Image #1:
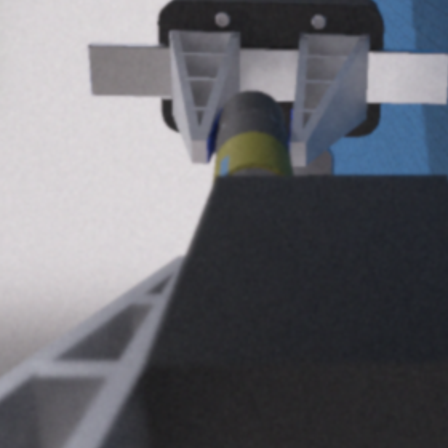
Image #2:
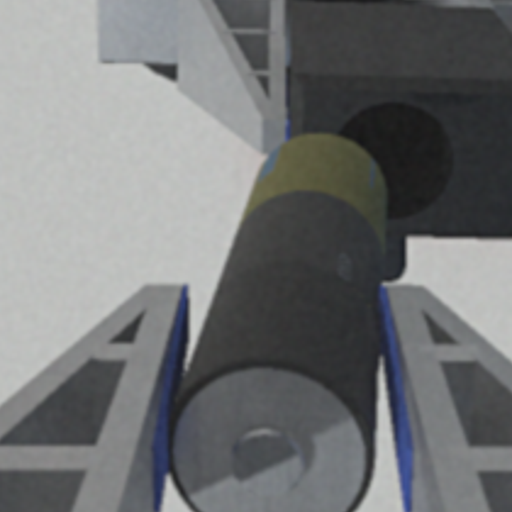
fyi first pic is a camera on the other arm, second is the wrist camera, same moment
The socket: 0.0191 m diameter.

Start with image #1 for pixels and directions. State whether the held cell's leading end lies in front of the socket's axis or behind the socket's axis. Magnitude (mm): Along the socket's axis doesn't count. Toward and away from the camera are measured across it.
3.6 mm behind

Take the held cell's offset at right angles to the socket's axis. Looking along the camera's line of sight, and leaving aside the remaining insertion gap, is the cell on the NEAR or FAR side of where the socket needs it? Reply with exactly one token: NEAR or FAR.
FAR

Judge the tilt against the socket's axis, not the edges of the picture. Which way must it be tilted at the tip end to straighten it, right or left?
left
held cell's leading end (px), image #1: (254, 205)
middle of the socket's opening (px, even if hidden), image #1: (309, 240)
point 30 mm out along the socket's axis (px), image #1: (311, 183)
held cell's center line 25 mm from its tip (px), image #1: (253, 166)
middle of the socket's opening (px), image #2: (392, 161)
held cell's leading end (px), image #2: (319, 196)
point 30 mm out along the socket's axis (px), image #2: (410, 234)
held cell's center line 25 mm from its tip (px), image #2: (305, 269)
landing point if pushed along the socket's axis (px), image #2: (316, 147)
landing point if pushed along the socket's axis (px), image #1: (244, 251)
